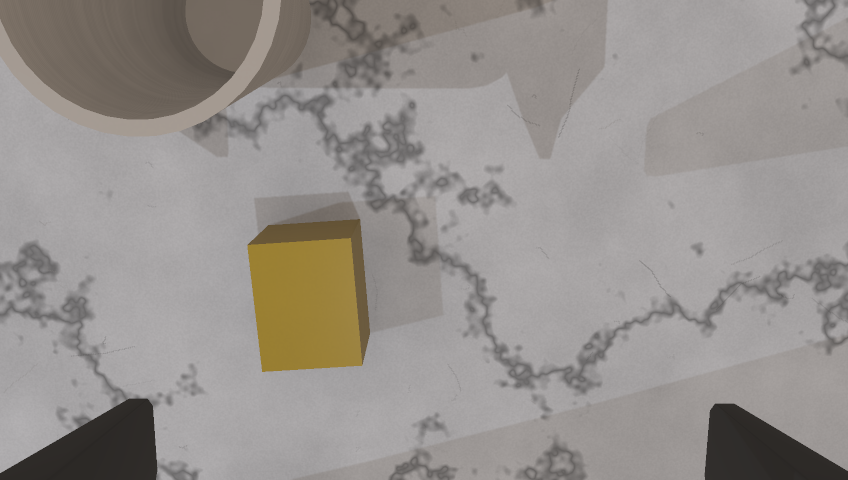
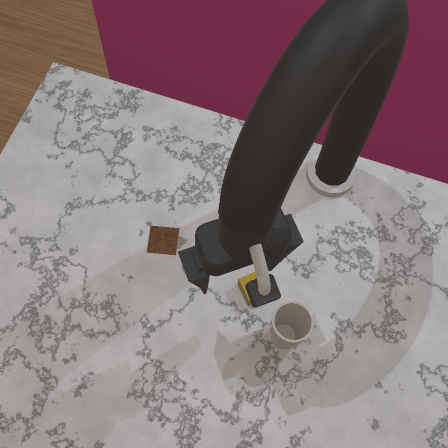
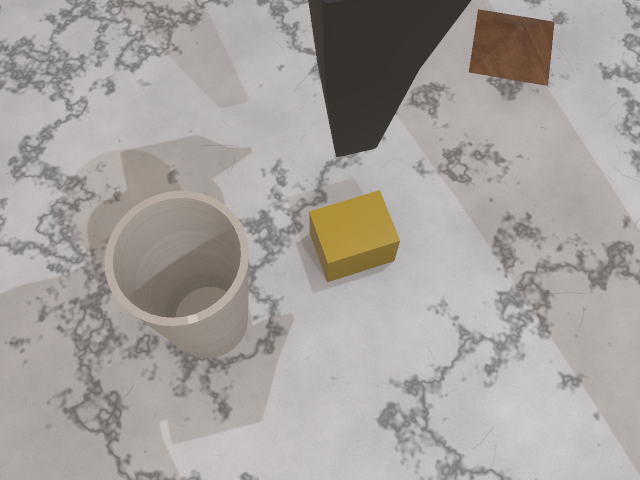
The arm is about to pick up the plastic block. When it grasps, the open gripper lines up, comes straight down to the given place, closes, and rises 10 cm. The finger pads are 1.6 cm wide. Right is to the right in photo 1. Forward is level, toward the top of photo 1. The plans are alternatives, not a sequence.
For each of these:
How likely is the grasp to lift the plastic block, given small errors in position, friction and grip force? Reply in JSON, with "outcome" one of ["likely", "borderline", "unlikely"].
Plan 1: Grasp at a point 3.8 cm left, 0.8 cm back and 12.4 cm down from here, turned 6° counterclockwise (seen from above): {"outcome": "likely"}
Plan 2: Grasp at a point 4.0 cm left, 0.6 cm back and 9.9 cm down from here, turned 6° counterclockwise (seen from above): {"outcome": "unlikely"}
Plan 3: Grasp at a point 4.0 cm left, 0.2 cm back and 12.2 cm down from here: {"outcome": "likely"}
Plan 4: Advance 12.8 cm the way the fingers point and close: {"outcome": "unlikely"}
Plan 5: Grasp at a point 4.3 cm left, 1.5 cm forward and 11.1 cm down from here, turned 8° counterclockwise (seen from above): {"outcome": "likely"}
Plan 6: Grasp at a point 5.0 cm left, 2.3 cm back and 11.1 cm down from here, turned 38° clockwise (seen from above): {"outcome": "unlikely"}
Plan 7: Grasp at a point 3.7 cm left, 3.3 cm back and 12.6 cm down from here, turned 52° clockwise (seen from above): {"outcome": "unlikely"}
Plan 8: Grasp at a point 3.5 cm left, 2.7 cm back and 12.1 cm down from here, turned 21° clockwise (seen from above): {"outcome": "borderline"}
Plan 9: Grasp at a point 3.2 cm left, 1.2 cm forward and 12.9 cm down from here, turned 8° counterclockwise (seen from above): {"outcome": "likely"}
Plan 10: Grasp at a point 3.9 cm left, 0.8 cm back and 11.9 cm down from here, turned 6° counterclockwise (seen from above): {"outcome": "likely"}
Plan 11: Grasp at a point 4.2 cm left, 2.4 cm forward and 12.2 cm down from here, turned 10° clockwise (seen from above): {"outcome": "unlikely"}
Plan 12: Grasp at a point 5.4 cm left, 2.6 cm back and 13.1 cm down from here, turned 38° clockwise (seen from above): {"outcome": "unlikely"}
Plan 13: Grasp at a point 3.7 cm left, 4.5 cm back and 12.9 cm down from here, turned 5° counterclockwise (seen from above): {"outcome": "unlikely"}
